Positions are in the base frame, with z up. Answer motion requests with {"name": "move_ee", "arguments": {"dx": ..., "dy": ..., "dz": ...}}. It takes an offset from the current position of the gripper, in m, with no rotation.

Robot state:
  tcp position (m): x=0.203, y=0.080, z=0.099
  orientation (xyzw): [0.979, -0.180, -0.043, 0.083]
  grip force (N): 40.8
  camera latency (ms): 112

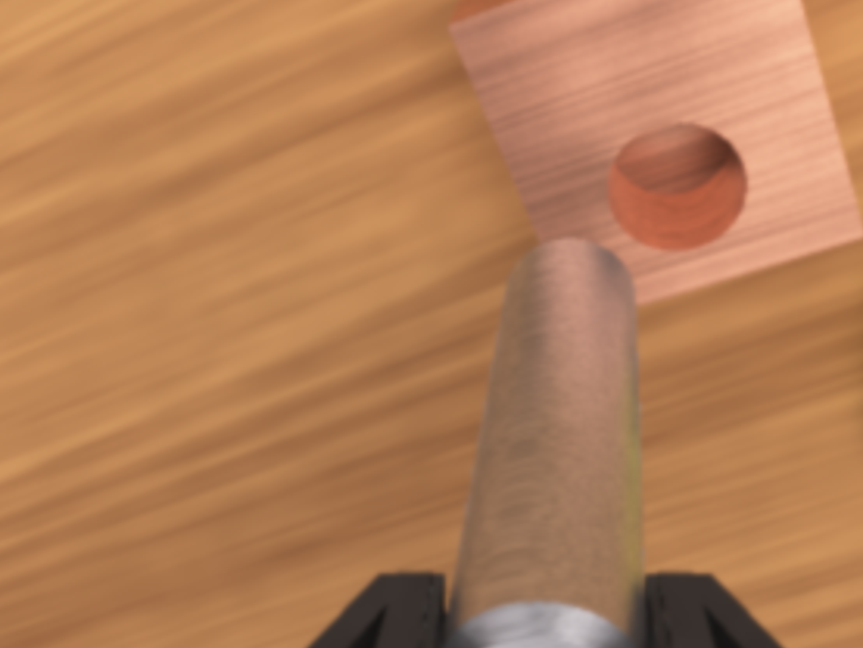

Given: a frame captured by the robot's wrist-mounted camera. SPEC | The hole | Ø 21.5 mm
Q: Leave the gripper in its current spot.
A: {"name": "move_ee", "arguments": {"dx": 0.000, "dy": 0.000, "dz": 0.000}}
